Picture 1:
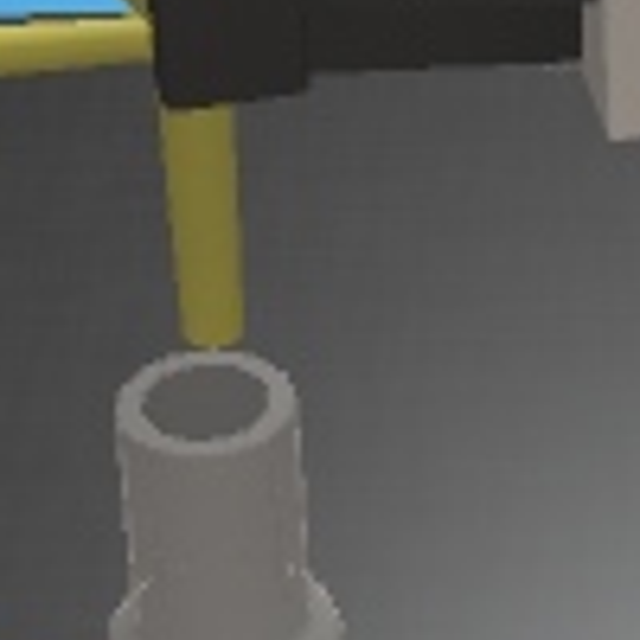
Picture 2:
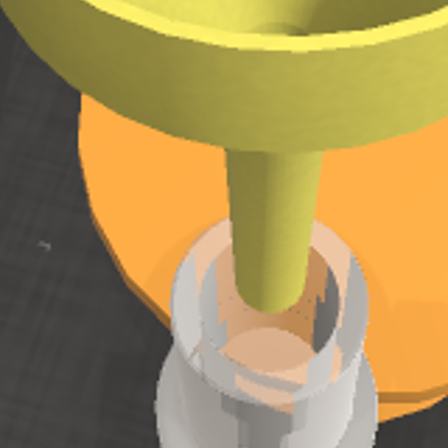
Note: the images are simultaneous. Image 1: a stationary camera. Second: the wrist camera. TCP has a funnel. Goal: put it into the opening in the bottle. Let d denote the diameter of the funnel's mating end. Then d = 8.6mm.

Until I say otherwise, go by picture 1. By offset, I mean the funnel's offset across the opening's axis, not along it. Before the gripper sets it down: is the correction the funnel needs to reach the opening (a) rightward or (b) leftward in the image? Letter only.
b

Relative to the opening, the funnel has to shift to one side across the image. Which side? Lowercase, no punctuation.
left
